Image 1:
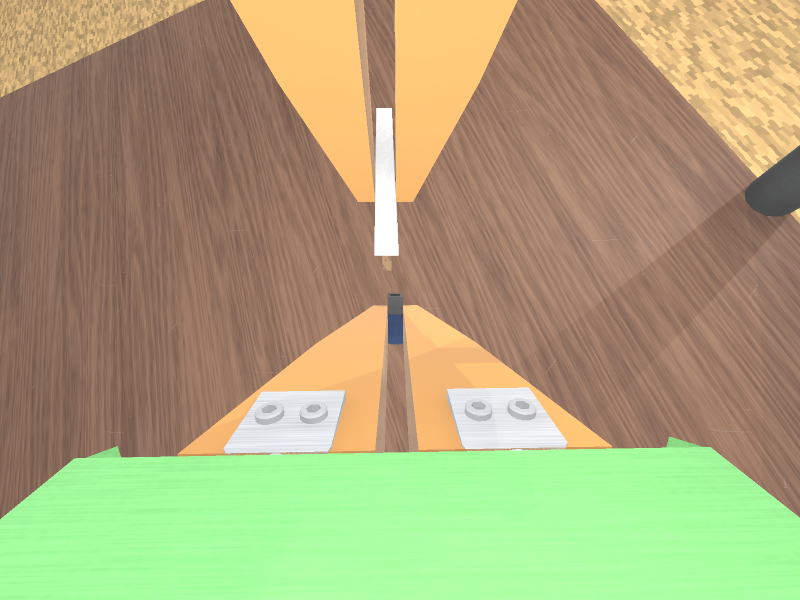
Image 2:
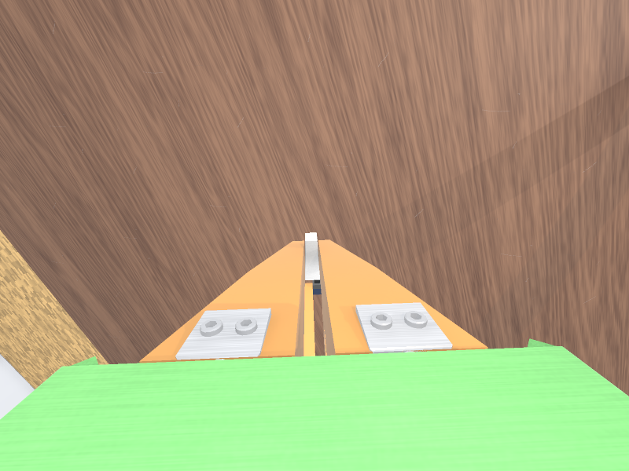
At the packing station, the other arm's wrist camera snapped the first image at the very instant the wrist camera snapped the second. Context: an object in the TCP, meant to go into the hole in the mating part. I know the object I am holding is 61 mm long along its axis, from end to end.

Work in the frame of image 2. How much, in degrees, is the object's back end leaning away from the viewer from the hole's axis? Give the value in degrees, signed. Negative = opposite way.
-2.2
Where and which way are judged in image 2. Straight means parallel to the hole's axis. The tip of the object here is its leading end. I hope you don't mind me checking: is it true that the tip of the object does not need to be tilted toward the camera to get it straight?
No
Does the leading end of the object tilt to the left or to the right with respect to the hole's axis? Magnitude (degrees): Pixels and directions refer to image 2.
0.1° left
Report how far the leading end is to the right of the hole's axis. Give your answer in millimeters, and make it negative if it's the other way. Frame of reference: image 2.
-3.3
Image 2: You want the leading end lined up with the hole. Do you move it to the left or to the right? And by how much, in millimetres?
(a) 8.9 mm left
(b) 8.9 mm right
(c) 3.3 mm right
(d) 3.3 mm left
c
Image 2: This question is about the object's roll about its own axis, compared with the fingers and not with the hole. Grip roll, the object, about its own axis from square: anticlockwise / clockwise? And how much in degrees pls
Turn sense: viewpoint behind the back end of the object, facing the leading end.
Can't tell exactly from this view: probably between 17.0° clockwise and 29.0° anticlockwise. A closer look or another angle would help.
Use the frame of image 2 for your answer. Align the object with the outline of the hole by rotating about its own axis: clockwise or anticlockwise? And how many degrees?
Unclear from this view: somewhere between 31.0° clockwise and 15.0° anticlockwise. A closer look or another angle would help.
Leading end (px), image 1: x=387, y=269
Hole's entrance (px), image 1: x=395, y=294
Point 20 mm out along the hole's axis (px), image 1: x=394, y=250
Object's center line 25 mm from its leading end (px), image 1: x=385, y=210
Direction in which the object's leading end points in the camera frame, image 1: [0.00, 0.93, 0.36]
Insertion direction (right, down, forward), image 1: [0.01, 0.95, 0.33]
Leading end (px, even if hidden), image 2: x=312, y=277
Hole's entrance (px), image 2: x=317, y=281
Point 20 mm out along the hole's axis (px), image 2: x=317, y=270
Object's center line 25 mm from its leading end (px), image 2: x=312, y=264
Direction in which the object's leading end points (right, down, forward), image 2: [0.00, 0.48, 0.88]
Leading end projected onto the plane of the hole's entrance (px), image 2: x=312, y=283
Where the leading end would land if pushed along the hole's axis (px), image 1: x=387, y=296
